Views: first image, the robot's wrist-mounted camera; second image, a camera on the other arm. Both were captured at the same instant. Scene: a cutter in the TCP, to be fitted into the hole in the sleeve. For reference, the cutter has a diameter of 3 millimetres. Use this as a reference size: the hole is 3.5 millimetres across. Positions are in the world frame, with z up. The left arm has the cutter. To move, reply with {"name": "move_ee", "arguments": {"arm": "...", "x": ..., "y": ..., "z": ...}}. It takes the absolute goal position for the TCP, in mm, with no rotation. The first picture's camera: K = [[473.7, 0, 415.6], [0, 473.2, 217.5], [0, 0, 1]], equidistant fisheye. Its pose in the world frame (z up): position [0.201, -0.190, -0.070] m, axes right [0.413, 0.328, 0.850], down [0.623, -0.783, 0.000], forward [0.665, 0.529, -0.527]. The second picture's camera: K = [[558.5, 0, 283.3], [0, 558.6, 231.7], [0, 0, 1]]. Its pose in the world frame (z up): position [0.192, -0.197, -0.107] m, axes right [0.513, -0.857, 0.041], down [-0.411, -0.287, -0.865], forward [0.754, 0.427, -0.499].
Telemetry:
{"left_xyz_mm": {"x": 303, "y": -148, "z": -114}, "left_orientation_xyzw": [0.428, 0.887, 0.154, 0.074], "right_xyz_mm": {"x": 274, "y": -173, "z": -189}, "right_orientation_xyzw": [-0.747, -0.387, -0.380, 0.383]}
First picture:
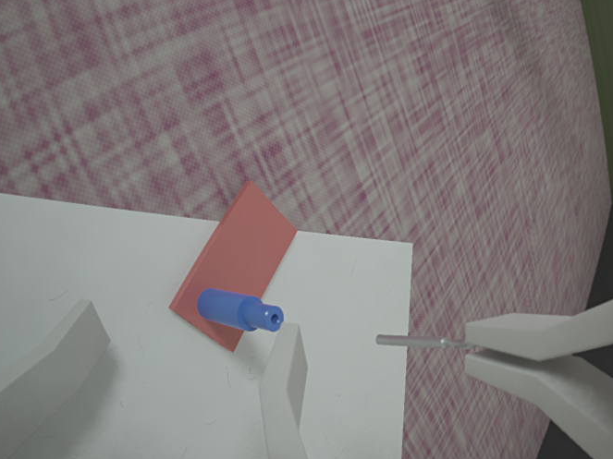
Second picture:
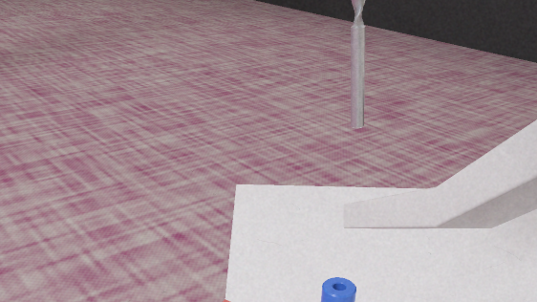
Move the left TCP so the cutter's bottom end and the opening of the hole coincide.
{"name": "move_ee", "arguments": {"arm": "left", "x": 303, "y": -148, "z": -158}}
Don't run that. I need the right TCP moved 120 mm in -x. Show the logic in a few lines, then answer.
Now at {"x": 274, "y": -173, "z": -189}
Move by {"x": -120, "y": 0, "z": 0}
x: 274 - 120 = 154
y: -173 + 0 = -173
z: -189 + 0 = -189
=> {"name": "move_ee", "arguments": {"arm": "right", "x": 154, "y": -173, "z": -189}}
